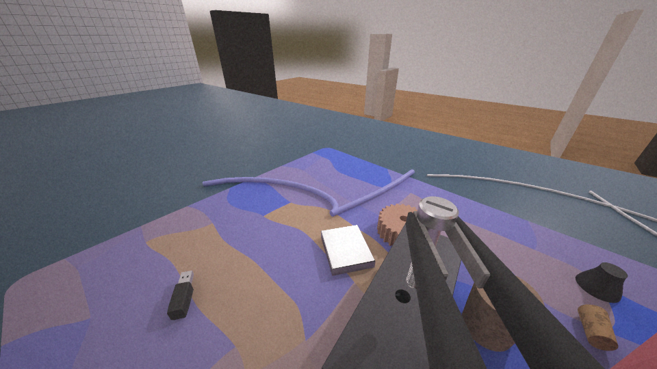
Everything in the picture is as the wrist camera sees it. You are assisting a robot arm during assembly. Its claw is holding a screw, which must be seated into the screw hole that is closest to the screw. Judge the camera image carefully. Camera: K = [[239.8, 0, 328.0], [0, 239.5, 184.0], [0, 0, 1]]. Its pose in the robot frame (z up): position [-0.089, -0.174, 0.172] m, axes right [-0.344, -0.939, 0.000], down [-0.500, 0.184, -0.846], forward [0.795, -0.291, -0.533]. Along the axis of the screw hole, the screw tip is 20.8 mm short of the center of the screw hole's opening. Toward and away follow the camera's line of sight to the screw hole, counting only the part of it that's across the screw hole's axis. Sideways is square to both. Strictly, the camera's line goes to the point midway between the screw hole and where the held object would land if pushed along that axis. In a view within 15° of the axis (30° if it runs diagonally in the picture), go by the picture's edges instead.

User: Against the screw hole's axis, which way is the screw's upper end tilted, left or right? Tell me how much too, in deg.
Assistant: right, 1 degree
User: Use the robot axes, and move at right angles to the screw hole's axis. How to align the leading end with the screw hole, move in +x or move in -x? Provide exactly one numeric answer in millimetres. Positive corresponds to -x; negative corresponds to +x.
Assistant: -5.8
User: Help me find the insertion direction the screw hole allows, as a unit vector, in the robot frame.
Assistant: [0.00, 0.00, -1.00]
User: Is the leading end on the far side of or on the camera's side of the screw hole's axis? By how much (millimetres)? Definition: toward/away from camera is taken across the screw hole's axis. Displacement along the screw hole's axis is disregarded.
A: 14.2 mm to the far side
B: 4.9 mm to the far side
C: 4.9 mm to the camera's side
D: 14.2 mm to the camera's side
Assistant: C
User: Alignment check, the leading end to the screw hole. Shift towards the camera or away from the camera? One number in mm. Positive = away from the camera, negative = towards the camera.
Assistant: 4.9
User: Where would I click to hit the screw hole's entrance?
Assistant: x=402, y=296
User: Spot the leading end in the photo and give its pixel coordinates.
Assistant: x=413, y=282
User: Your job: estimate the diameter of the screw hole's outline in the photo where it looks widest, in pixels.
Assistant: 17 px
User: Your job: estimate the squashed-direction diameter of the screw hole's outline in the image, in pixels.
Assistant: 13 px
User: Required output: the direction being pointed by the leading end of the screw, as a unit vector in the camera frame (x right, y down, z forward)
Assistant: [-0.02, 0.85, 0.53]
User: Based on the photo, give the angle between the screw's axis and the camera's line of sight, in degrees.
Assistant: 40 degrees
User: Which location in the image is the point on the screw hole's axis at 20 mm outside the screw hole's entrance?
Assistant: x=408, y=274
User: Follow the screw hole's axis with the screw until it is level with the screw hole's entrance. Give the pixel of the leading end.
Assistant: x=406, y=305
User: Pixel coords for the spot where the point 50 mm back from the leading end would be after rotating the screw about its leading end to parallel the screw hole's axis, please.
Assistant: x=437, y=206
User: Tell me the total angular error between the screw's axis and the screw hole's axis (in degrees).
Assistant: 1 degree
